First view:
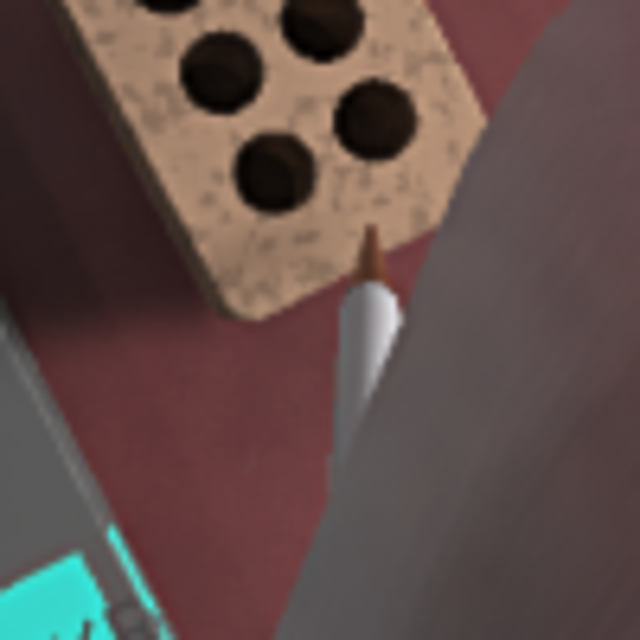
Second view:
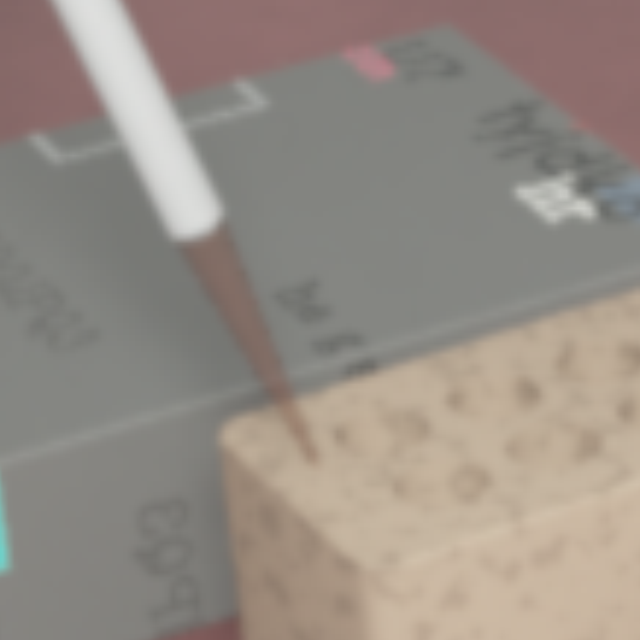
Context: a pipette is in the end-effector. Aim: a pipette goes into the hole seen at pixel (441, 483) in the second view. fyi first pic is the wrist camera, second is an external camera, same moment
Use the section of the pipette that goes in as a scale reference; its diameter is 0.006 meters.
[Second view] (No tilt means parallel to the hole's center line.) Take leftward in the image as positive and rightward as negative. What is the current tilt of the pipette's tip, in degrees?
-19°

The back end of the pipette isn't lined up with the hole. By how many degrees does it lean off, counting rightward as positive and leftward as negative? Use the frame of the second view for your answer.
-19°

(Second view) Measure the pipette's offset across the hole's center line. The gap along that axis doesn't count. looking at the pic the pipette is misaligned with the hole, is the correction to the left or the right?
to the right

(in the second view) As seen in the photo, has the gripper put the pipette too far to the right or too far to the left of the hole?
It has put it too far to the left.

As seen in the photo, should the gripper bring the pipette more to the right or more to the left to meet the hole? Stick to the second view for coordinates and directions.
It should bring it more to the right.

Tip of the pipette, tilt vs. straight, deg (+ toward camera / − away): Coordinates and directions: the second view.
9°
